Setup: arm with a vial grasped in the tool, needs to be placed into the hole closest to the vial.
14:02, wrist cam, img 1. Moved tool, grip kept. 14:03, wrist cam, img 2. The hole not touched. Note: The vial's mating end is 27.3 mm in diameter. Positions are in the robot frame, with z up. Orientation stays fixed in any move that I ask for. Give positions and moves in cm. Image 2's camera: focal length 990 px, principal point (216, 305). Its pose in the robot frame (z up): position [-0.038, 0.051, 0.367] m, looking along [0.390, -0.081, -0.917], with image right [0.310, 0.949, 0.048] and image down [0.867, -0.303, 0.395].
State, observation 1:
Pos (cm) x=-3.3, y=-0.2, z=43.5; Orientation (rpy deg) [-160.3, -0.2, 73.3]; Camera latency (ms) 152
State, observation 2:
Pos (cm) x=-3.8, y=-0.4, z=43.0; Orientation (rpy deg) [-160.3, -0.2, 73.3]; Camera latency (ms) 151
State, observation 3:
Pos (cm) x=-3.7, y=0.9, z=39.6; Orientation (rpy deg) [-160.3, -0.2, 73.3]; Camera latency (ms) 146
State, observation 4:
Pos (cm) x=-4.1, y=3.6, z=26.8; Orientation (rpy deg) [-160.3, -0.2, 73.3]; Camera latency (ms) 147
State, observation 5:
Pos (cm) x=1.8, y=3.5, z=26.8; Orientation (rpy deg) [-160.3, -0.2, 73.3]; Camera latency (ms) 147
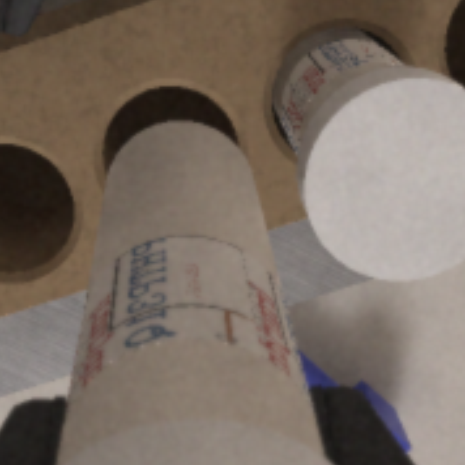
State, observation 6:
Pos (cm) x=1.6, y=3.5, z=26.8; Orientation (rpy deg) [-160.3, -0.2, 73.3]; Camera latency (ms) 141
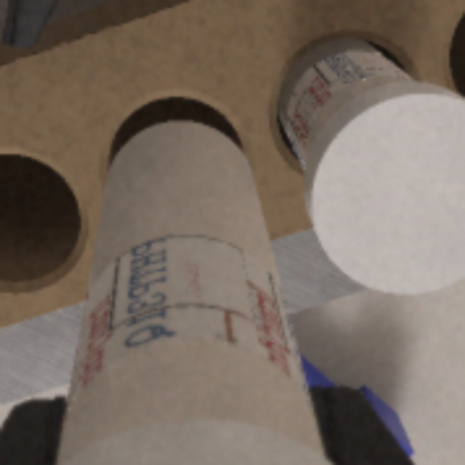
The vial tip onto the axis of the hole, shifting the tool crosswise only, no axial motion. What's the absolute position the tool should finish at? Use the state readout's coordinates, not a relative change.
x=2.1, y=3.3, z=26.8

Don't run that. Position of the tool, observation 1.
x=-3.3, y=-0.2, z=43.5
